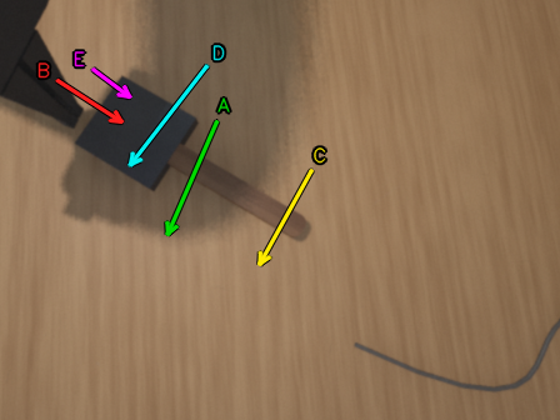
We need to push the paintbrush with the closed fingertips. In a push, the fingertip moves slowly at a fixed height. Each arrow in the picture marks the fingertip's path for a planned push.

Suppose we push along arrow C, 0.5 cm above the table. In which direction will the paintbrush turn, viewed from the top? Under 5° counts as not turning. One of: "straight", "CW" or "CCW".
CW
